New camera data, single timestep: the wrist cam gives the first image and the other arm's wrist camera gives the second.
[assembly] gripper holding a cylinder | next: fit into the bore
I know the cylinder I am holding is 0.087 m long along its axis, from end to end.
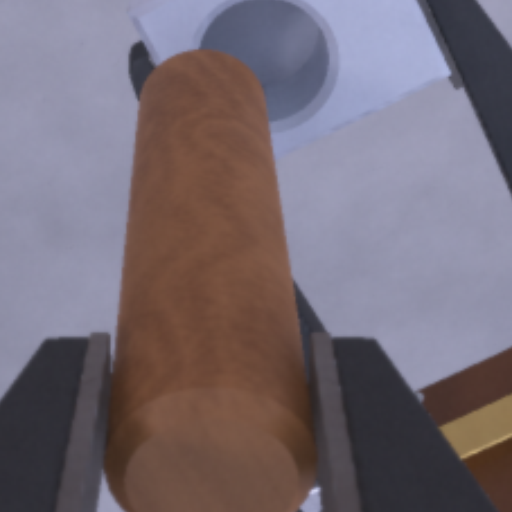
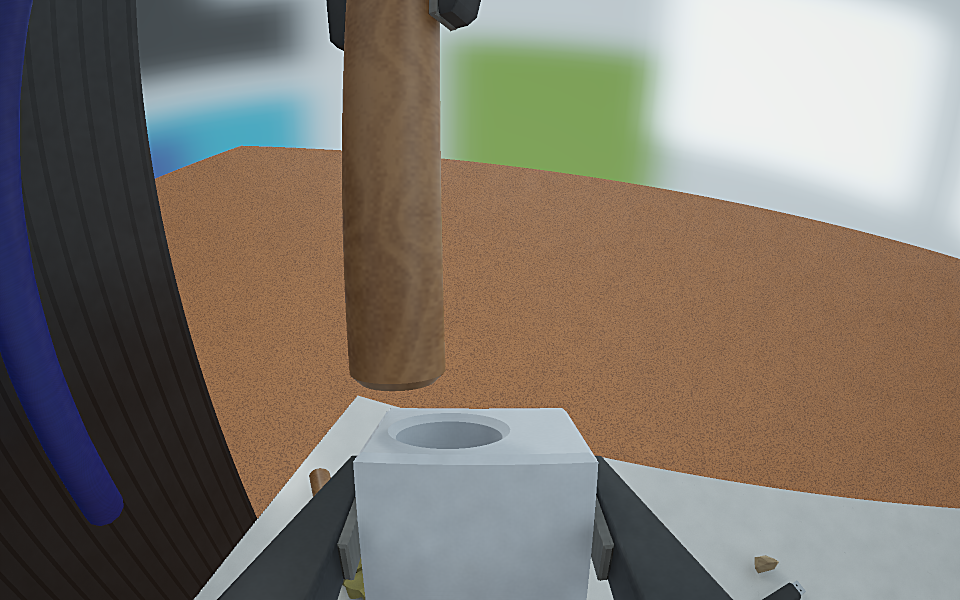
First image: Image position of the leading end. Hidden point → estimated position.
(202, 103)
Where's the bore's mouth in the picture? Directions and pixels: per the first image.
(263, 63)
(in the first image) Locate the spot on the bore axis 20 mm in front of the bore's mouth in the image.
(269, 104)
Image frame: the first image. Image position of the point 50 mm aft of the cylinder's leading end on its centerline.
(206, 271)
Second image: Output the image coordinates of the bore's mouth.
(449, 429)
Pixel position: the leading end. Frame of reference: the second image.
(398, 380)
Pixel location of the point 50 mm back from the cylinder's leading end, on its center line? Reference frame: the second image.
(391, 133)
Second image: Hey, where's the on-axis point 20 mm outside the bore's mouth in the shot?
(448, 331)
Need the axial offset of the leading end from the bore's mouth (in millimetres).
10 mm
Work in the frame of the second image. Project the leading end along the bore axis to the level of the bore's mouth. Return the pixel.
(399, 425)
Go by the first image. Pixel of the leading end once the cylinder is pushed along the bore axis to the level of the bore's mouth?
(202, 83)
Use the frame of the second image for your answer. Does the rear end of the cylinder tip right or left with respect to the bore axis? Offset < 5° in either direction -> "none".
none
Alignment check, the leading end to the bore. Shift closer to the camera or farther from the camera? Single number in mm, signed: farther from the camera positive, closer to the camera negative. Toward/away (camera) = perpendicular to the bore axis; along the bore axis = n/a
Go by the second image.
-3
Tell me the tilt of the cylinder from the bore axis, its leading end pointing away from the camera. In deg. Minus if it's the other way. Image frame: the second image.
4
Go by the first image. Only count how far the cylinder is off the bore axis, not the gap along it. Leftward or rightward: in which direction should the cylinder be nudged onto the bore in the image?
Rightward
